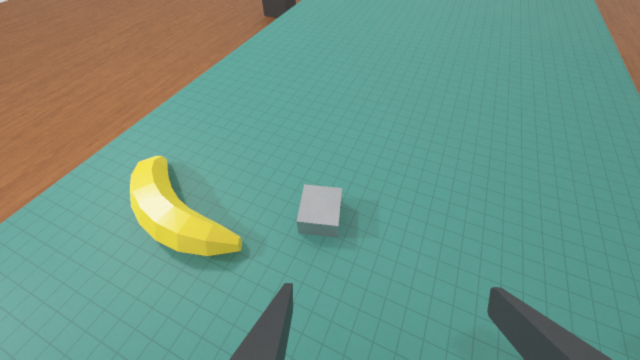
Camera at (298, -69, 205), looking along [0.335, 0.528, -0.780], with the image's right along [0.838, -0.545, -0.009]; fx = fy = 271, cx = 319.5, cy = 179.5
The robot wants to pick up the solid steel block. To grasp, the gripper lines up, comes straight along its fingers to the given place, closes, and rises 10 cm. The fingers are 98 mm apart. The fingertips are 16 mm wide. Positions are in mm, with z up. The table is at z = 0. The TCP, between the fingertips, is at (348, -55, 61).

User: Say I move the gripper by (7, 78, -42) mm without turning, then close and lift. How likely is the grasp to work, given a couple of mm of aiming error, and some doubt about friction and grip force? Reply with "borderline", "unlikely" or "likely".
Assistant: borderline
